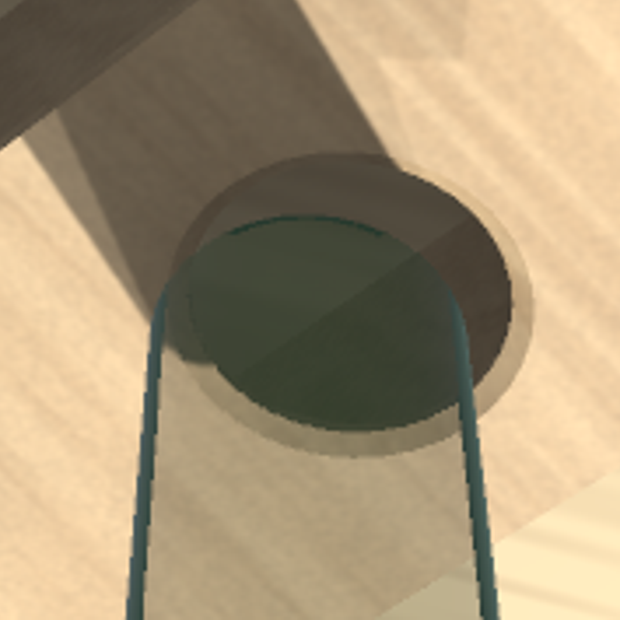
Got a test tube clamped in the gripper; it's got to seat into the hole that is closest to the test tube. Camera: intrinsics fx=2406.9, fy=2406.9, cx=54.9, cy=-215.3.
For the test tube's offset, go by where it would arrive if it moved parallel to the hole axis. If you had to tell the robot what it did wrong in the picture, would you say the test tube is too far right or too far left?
I'd say it's too far left.
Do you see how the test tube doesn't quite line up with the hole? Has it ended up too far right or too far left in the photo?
It's ended up too far left.
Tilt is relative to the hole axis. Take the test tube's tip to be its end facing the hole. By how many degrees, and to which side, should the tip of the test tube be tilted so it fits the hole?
2.1° to the right
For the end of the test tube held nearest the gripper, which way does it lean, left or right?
right
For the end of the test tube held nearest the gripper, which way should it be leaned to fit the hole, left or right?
left
